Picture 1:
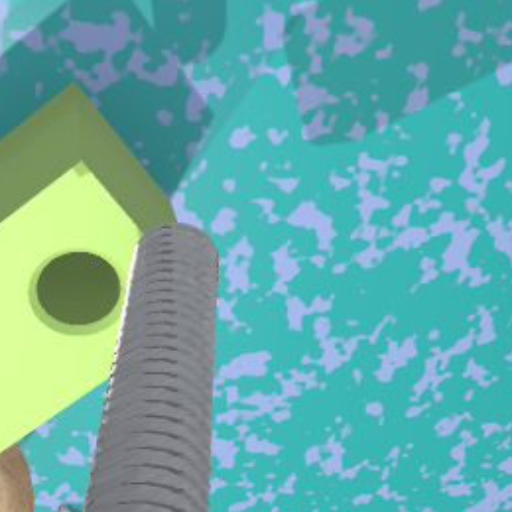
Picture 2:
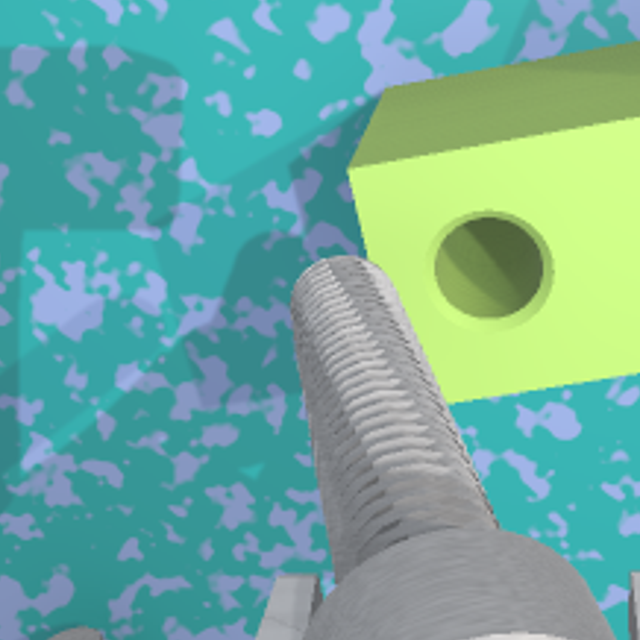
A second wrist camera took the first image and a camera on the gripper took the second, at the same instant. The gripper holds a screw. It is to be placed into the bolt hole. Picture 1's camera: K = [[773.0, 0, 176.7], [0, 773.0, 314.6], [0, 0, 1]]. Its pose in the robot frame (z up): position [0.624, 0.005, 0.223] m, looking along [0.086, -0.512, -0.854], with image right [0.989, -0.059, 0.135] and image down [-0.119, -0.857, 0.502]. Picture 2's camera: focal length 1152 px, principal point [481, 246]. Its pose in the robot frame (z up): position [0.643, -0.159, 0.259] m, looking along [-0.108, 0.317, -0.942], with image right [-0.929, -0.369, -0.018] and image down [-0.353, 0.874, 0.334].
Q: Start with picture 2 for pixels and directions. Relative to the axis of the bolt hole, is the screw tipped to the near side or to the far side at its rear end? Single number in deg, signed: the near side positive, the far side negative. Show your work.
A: Tip at [343, 304]
50 mm back along its center line: [380, 426]
If it were straight, that would be at [297, 439]
The difference has a component of 23.2 px to the near side
At about 6.25 px/mm, that's 23.2 / 6.25 = 3.7 mm
Its rear end leans asin(3.7 / 50) = 4° that way, so its tip points to the far side
Answer: 4
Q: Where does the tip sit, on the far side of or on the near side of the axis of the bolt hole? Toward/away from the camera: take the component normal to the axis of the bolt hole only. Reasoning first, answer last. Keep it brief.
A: Picture 2: tip at [343, 304], bolt hole at [488, 272]
Picture 1: tip at [176, 257], bolt hole at [79, 293]
Let g be the gap along the axis, d the offset away from picture 2's camera, and s the offset to the right in picture 2
s ≈ -25.3 mm
In picture 2 it looks 6.6 mm out along the axis: 0.36 g + 0.92 d + 0.15 s = 6.6
In picture 1 it looks -7.2 mm out along the axis: 0.48 g - 0.85 d + 0.23 s = -7.2
Solving: g = 10.1 mm, d = 7.3 mm
Answer: far side
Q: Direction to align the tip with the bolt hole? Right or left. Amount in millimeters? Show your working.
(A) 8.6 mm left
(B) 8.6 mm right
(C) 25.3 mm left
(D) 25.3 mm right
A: Tip at [343, 304], bolt hole at [488, 272]
Gap along the axis ≈ 10.2 mm
Pushed straight in, it lands at [350, 283]
Its miss has a component of 133.7 px left
Scale that way ≈ 5.28 px/mm
Offset = 133.7 / 5.28 = 25.3 mm
Answer: D
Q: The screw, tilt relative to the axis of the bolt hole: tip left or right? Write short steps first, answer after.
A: Tip at [343, 304]
50 mm back along its center line: [380, 426]
If it were straight, that would be at [297, 439]
The difference has a component of 79.0 px right
At about 7.1 px/mm, that's 79.0 / 7.1 = 11.1 mm
Its rear end leans asin(11.1 / 50) = 13° that way, so its tip points left
Answer: left
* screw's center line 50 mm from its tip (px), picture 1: [158, 411]
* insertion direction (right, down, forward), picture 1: [-0.13, -0.50, 0.85]
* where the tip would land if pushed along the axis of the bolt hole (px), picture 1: [170, 238]
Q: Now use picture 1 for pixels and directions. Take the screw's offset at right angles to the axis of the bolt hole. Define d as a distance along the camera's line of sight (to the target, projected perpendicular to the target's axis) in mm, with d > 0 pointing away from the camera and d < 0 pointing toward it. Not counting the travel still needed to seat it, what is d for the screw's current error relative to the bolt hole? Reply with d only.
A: -10.6
